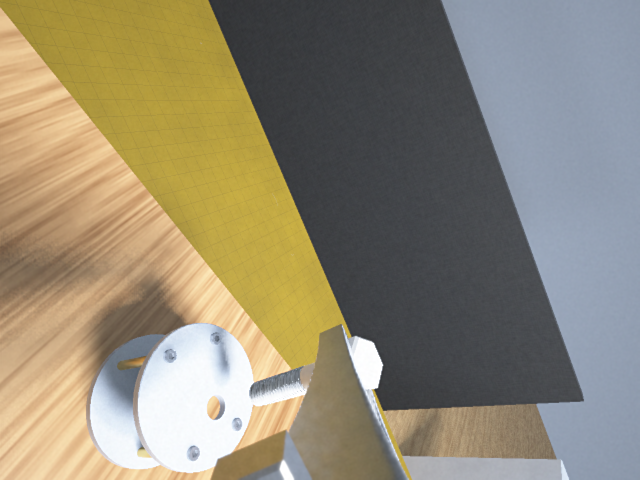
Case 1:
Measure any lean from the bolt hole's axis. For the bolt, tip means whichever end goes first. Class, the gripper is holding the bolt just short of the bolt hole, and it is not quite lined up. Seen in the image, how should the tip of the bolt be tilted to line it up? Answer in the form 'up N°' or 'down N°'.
up 7°
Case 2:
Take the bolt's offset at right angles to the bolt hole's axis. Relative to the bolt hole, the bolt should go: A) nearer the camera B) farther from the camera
A
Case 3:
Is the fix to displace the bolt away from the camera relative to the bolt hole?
No
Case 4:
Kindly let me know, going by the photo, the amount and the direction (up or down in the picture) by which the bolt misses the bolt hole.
Up, 5 mm
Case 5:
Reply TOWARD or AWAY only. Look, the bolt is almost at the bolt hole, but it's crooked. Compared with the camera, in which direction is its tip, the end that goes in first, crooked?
AWAY
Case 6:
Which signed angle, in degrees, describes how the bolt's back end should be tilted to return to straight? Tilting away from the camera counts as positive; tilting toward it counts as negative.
+6°
